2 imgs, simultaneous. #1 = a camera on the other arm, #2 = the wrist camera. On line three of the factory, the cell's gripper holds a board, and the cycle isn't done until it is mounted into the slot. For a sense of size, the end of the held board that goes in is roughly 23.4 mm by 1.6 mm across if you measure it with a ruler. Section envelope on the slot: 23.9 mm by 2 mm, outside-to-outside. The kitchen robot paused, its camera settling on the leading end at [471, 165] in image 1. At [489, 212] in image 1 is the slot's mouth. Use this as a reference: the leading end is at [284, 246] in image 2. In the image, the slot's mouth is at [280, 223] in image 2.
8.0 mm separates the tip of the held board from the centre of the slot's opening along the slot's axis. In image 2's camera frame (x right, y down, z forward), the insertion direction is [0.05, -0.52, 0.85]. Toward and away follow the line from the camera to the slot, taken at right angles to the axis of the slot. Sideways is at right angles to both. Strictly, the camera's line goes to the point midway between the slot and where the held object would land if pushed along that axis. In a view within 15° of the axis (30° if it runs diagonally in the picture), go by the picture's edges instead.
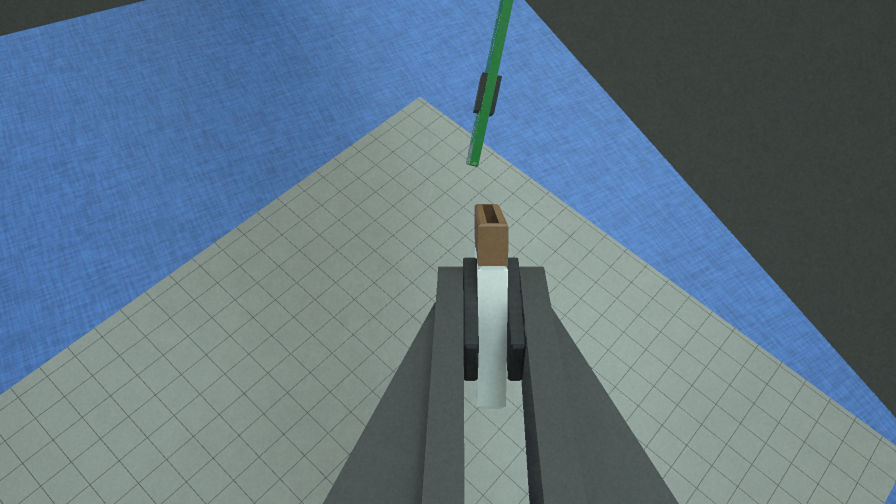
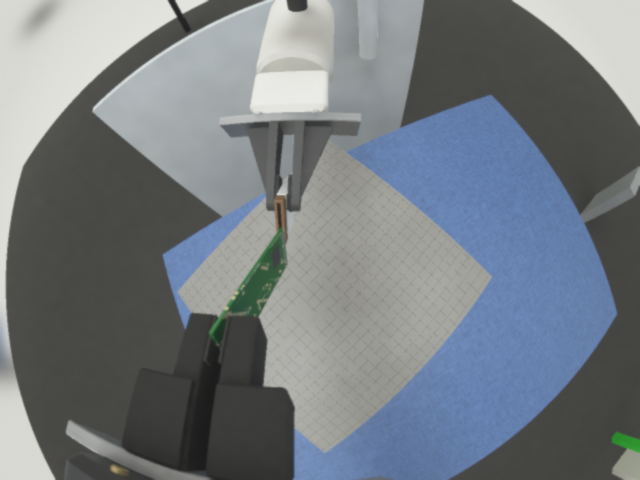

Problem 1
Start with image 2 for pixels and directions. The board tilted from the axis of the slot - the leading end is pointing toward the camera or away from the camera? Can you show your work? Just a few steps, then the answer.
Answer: Leading end at [284, 246]
30 mm back along its center line: [260, 285]
If it were straight, that would be at [273, 284]
The difference has a component of 6.4 px away from the camera
At about 1.64 px/mm, that's 6.4 / 1.64 = 3.9 mm
Its back end leans asin(3.9 / 30) = 7° that way, so its leading end points toward the camera
So: Toward
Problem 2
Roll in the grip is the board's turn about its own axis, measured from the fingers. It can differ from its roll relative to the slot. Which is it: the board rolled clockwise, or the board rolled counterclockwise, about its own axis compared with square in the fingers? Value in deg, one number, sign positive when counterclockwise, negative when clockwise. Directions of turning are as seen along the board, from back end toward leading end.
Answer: 1
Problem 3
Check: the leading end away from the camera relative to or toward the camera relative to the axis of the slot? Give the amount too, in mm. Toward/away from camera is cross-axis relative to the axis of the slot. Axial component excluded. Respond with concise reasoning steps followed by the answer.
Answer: Image 2: leading end at [284, 246], slot at [280, 223]
Image 1: leading end at [471, 165], slot at [489, 212]
Let g be the gap along the axis, d the offset away from image 2's camera, and s the offset to the right in image 2
s ≈ 6.4 mm
In image 2 it looks 10.4 mm out along the axis: 0.5 g + 0.87 d - 0.04 s = 10.4
In image 1 it looks 9.2 mm out along the axis: 0.99 g + 0.13 d + 0.04 s = 9.2
Solving: g = 8.0 mm, d = 7.6 mm
So: Away, 7.6 mm
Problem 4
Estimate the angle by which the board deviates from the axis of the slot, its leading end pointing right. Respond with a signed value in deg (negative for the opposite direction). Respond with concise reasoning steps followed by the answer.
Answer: Leading end at [284, 246]
30 mm back along its center line: [260, 285]
If it were straight, that would be at [273, 284]
The difference has a component of 11.8 px left
At about 2.3 px/mm, that's 11.8 / 2.3 = 5.1 mm
Its back end leans asin(5.1 / 30) = 10° that way, so its leading end points right
So: 10
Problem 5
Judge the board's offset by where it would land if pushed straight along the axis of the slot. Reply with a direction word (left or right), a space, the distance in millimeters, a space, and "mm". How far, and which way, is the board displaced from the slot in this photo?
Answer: right 6.4 mm
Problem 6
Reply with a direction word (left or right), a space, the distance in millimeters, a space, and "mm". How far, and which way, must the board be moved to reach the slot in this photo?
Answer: left 6.4 mm
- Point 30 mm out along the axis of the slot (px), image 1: [491, 42]
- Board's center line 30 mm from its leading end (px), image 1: [504, 9]
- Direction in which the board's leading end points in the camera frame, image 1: [-0.21, 0.97, 0.13]
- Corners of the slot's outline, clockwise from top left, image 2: [276, 202], [280, 202], [283, 242], [279, 242]
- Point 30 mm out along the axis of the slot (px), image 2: [267, 255]
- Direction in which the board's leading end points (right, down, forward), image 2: [0.26, -0.55, 0.79]
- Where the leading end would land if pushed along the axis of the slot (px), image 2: [287, 238]
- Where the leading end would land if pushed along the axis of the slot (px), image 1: [471, 206]
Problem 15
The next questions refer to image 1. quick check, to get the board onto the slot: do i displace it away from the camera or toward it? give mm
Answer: toward the camera, 9.3 mm
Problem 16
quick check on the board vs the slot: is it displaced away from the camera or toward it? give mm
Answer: away from the camera, 9.3 mm
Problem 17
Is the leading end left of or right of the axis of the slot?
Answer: Left
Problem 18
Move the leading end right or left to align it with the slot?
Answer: Right
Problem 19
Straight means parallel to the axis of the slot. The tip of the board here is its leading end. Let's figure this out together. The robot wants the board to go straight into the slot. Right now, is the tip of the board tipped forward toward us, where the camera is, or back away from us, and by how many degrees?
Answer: Forward toward us, 4 degrees.
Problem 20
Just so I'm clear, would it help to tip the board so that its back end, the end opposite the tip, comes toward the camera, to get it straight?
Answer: Yes
